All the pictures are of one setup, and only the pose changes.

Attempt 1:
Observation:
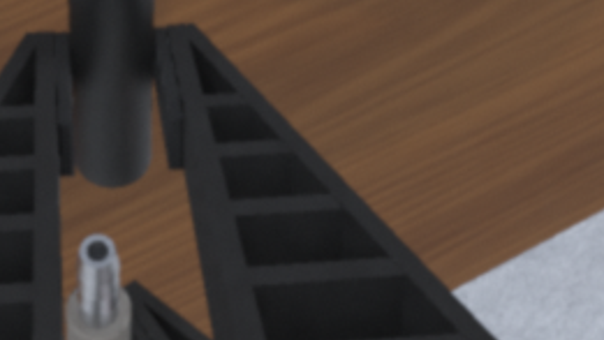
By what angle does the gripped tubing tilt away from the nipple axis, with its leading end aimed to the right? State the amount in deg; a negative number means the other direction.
0
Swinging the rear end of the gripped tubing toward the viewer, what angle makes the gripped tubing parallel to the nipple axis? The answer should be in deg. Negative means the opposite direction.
6
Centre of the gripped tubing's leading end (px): [112, 156]
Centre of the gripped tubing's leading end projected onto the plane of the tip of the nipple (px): [112, 237]

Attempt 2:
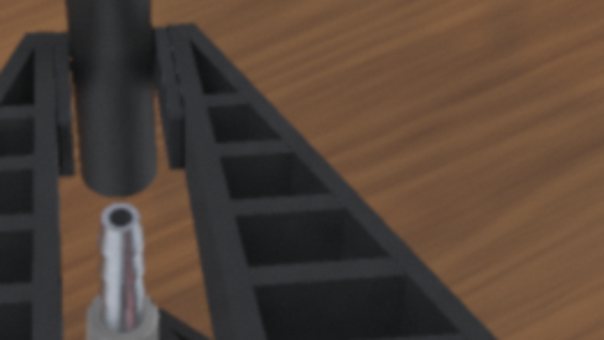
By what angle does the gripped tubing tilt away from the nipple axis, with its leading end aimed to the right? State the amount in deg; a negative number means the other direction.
2
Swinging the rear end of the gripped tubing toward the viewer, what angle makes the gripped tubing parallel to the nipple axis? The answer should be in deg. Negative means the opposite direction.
-3
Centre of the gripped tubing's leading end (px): [118, 169]
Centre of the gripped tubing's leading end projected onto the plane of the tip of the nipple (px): [119, 217]

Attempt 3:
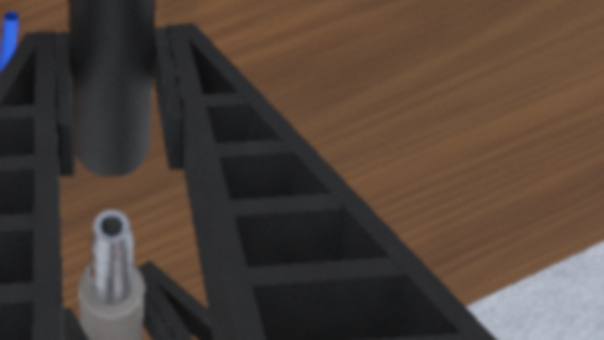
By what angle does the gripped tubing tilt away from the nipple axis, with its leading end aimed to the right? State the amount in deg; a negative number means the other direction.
0
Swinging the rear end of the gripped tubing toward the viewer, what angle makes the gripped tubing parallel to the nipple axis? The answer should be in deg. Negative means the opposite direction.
0
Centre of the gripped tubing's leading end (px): [111, 144]
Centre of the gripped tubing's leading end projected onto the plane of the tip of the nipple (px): [111, 216]

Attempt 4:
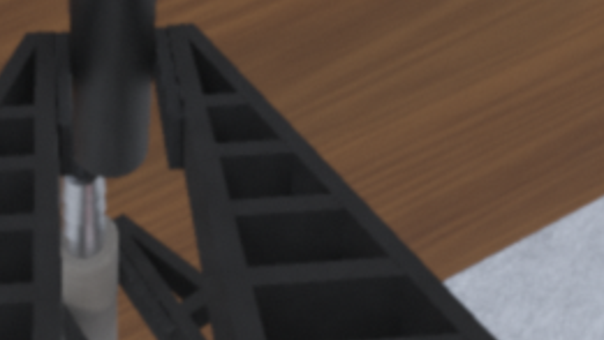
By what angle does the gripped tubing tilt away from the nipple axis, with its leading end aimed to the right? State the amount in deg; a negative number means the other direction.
0
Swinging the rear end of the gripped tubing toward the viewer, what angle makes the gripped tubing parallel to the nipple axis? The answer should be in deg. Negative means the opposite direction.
0
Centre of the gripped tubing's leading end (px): [110, 145]
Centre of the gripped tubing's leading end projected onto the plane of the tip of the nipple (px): [110, 158]

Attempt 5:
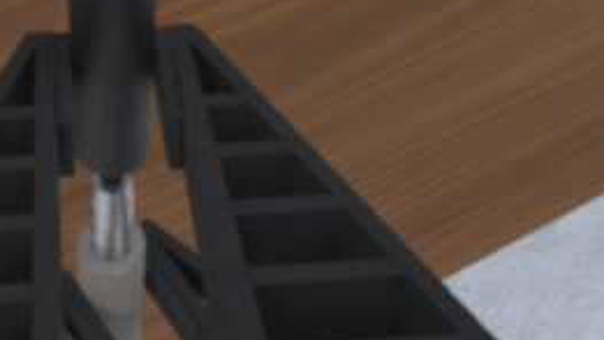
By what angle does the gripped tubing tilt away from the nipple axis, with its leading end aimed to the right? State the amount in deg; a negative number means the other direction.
0
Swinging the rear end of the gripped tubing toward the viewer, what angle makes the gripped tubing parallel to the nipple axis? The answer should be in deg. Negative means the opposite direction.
0
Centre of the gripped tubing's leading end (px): [111, 144]
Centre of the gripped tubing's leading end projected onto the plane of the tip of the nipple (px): [111, 177]

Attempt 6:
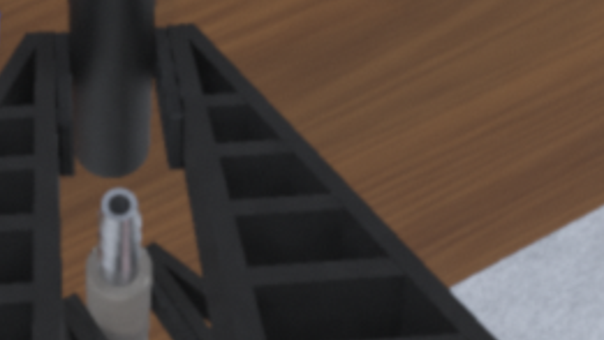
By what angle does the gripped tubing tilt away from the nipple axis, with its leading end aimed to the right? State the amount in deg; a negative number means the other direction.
0
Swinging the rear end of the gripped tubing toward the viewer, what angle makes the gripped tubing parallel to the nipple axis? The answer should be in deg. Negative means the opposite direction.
0
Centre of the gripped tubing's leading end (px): [111, 145]
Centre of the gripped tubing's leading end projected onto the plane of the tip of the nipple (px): [111, 203]

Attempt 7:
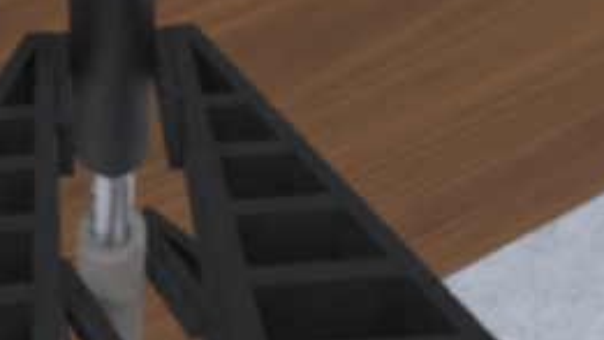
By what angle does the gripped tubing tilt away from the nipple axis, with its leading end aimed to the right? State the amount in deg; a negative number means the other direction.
0
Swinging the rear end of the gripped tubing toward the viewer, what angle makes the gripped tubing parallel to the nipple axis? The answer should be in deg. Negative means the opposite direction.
0
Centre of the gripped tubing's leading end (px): [111, 144]
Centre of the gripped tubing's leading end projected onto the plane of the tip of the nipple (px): [111, 161]

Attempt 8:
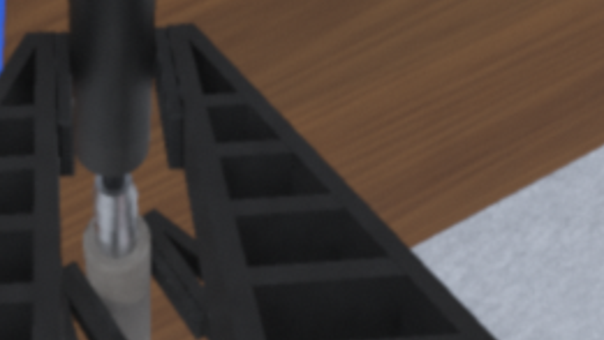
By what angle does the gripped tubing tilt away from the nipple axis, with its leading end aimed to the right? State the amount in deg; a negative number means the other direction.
-2
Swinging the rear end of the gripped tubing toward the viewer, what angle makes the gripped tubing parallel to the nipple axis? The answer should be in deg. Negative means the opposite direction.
3
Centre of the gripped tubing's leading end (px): [111, 144]
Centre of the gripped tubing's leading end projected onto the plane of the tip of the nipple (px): [113, 179]
